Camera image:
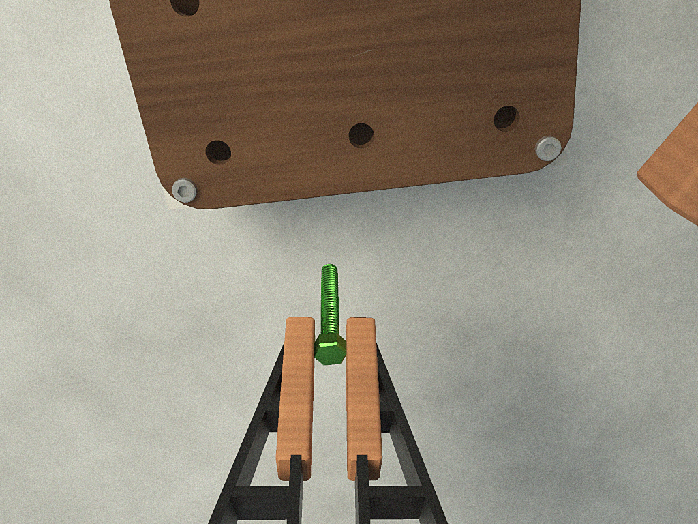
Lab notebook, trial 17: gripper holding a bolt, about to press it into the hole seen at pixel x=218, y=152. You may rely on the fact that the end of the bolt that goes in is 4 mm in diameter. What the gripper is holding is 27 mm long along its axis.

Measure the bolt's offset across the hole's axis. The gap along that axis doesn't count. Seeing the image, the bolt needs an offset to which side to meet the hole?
The left
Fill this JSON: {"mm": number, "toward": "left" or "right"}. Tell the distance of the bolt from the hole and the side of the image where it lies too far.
{"mm": 29.7, "toward": "right"}
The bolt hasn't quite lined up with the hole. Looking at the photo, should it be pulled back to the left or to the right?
It should be pulled back to the left.
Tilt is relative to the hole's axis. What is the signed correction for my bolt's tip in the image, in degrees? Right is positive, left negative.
3°
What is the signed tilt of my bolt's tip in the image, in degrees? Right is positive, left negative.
-3°
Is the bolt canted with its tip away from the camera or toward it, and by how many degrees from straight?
Tip toward the camera, 10°
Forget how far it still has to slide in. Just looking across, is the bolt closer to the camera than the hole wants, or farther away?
farther away
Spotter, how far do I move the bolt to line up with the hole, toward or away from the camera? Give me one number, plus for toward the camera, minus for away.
+21.4 mm
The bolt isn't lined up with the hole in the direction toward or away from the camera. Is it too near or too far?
Too far
